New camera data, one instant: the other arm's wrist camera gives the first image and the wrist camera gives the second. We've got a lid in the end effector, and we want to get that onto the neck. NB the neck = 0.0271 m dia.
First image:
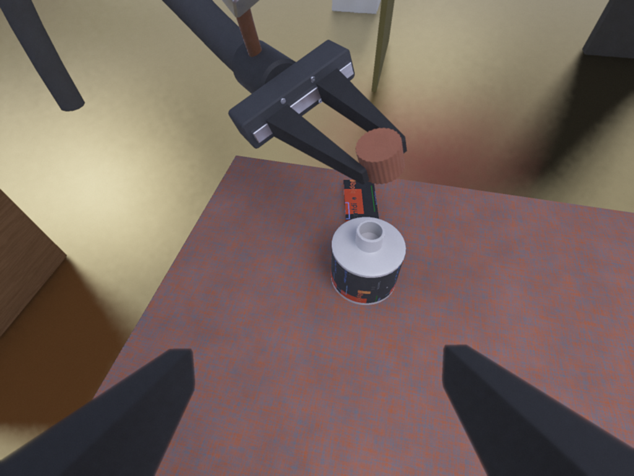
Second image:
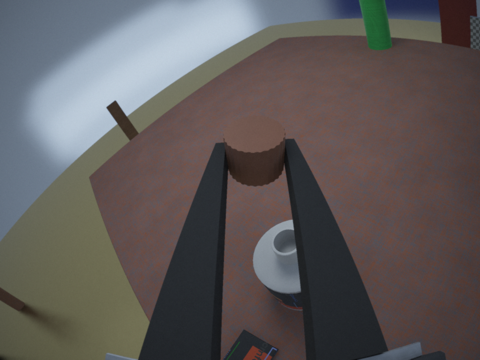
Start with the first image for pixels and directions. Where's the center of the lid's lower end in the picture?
(382, 167)

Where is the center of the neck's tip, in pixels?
(370, 230)

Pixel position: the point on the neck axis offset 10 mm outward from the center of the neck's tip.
(372, 223)

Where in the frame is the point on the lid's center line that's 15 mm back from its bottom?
(379, 153)

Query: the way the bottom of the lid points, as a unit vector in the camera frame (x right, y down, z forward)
[0.29, 0.50, 0.81]

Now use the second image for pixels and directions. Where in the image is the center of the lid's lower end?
(256, 165)

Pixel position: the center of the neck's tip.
(286, 240)

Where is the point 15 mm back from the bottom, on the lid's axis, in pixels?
(254, 145)

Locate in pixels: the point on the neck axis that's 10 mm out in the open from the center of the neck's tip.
(283, 234)

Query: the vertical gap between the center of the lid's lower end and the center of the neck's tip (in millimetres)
80.7

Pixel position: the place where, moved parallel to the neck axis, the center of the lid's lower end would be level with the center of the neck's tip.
(288, 237)

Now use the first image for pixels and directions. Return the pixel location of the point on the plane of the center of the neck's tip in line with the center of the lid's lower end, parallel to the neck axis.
(371, 233)

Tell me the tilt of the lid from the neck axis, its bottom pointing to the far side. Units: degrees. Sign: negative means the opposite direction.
10

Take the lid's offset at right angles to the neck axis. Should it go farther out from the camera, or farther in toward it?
Farther out from the camera, 3.5 mm.

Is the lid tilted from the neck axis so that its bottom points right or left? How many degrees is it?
14° right

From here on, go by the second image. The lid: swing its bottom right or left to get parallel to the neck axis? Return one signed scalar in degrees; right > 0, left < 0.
15

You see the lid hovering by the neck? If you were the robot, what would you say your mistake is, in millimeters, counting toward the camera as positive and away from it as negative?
-2.6 mm

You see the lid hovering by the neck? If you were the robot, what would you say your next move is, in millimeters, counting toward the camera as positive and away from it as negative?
+2.6 mm
